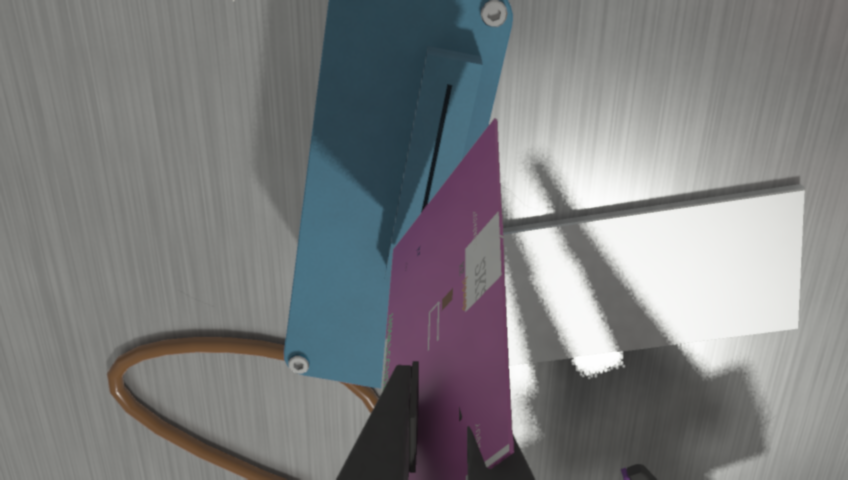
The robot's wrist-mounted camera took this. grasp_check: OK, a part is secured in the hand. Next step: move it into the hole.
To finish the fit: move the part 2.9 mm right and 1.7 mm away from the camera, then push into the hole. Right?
No. That move goes the wrong way. Swing the part's rear end 21 degrees towards the camera, pivoting on its leading end. Turn it 18 degrees counterclockwise, as seen from its rear end. Move the part 2.9 mm left and 1.7 mm away from the camera. Then guide it straight in.
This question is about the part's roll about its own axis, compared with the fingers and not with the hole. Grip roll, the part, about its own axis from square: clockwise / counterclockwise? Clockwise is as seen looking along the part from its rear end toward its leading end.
clockwise
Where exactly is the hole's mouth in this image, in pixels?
[430, 180]
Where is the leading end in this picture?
[440, 189]
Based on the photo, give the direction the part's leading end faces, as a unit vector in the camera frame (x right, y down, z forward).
[0.04, -0.73, 0.68]
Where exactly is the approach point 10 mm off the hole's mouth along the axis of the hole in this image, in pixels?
[429, 195]
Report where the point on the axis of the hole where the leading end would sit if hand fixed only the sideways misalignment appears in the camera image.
[429, 195]
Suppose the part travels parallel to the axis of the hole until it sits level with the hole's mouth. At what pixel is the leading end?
[440, 175]
